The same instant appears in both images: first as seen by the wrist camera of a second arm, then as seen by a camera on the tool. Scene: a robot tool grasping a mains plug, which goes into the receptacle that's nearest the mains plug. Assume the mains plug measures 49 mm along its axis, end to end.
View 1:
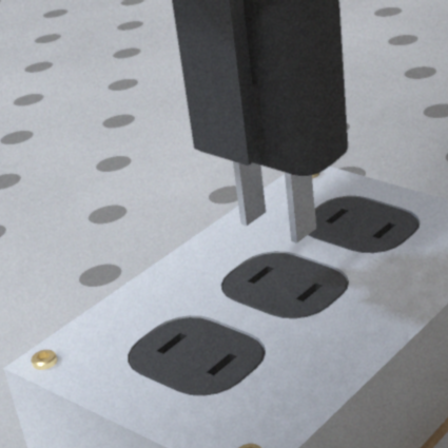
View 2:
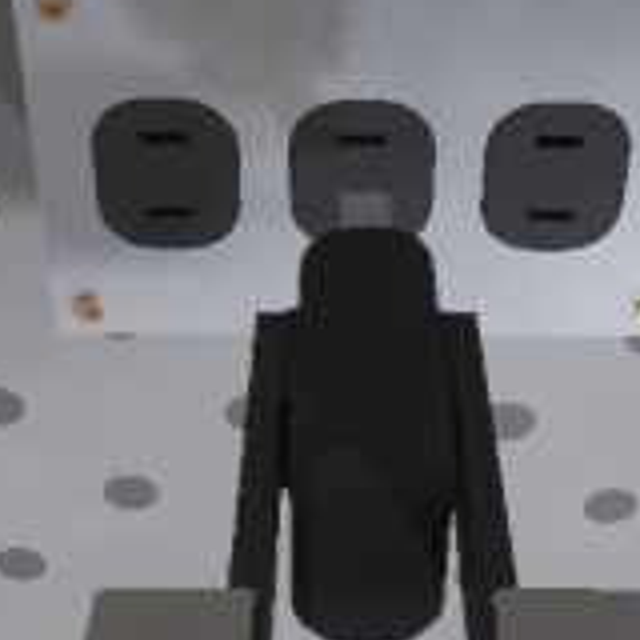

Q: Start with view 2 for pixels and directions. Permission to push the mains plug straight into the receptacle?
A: Yes. It's lined up and straight, so slide it straight in.
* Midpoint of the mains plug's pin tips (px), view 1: [278, 227]
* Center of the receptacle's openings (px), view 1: [284, 283]
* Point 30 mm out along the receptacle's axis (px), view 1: [270, 152]
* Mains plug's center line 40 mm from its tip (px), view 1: [258, 35]
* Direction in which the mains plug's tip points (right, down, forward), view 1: [0.06, 0.81, 0.58]
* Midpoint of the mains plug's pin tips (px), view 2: [363, 235]
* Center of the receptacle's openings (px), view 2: [361, 177]
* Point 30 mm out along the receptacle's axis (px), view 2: [365, 321]
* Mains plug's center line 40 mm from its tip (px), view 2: [368, 478]
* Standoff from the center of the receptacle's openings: 13 mm
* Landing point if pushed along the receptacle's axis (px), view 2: [361, 177]
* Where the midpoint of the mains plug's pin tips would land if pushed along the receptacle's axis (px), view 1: [284, 283]
